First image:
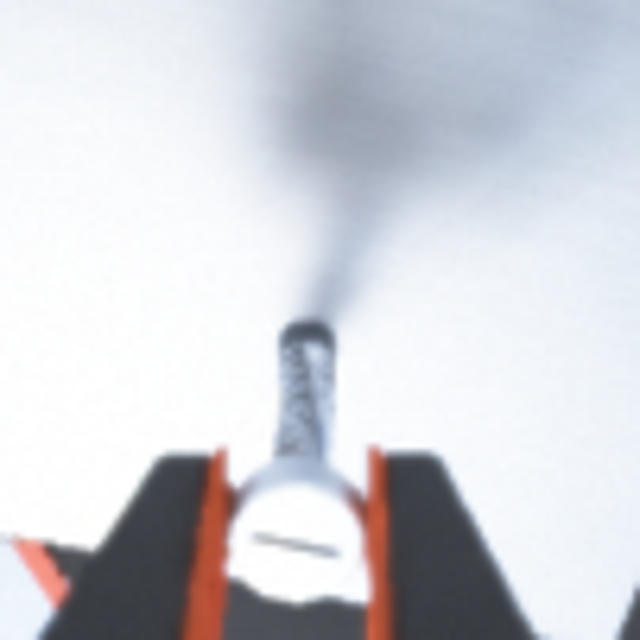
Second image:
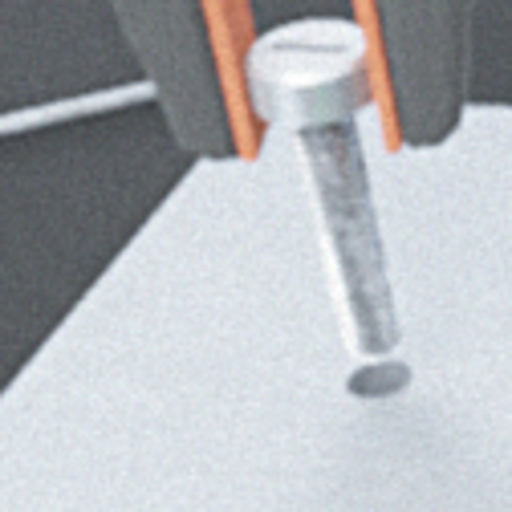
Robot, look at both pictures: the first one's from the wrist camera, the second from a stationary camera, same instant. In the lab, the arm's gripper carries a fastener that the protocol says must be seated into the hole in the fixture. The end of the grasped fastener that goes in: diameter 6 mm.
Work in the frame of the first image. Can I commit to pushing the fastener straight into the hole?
Yes. It's lined up and straight, so guide it straight in.
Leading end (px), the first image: (305, 368)
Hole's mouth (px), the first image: (306, 347)
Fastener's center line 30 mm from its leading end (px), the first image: (296, 531)
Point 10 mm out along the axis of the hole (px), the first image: (303, 394)
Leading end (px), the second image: (372, 347)
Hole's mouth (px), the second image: (379, 379)
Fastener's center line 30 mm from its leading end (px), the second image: (312, 68)
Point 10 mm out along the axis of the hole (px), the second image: (360, 293)
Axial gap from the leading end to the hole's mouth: 0.40 cm
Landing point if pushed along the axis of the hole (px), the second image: (379, 380)
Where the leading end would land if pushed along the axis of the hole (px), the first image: (306, 350)
